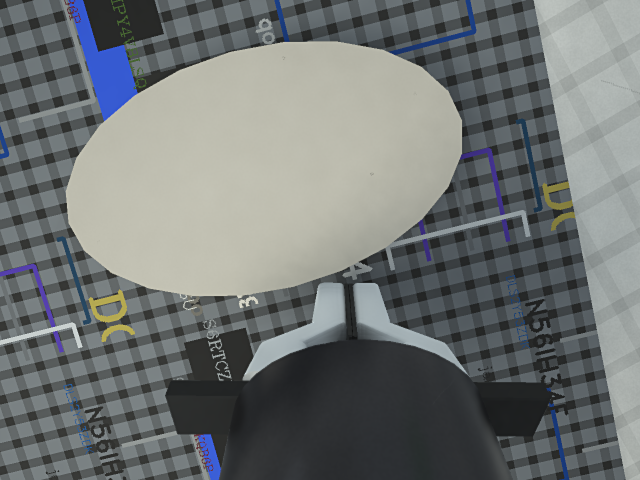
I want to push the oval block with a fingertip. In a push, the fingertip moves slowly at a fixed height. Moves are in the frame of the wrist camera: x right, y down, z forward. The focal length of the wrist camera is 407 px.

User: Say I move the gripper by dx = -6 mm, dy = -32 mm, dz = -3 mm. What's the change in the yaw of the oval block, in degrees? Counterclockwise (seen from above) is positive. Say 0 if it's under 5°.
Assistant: 12

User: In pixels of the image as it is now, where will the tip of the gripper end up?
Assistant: [331, 217]

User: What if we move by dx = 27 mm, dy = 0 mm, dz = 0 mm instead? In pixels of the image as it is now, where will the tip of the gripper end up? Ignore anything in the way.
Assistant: [417, 302]
